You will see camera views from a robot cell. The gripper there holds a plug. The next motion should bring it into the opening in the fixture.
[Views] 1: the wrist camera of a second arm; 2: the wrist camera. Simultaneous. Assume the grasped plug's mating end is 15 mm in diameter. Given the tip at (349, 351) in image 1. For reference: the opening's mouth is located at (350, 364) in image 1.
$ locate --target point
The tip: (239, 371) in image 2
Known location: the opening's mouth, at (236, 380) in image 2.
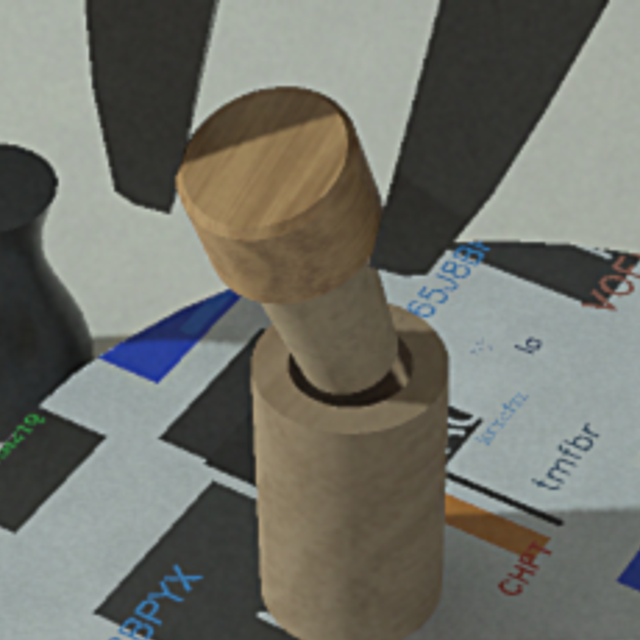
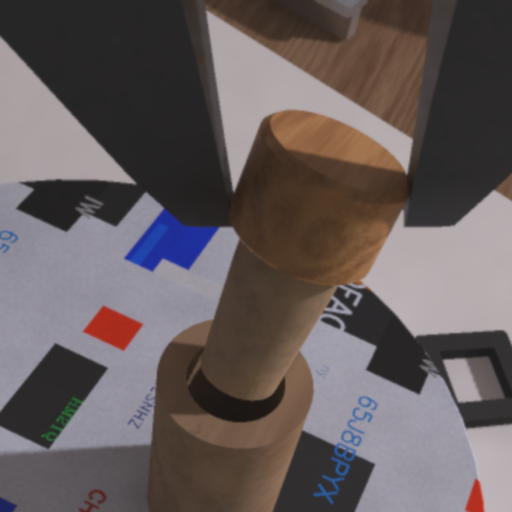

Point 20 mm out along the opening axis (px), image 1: (349, 238)
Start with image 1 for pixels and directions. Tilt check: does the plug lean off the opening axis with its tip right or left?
Right
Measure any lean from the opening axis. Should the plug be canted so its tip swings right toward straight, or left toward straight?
Left
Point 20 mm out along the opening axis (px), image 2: (254, 297)
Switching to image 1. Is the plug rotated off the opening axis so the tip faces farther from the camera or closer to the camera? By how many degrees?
Farther, 13°
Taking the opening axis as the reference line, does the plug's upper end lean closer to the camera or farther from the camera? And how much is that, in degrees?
Closer, 13°
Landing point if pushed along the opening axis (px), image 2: (237, 379)
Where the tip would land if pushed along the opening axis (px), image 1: (349, 364)
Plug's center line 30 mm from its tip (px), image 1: (285, 204)
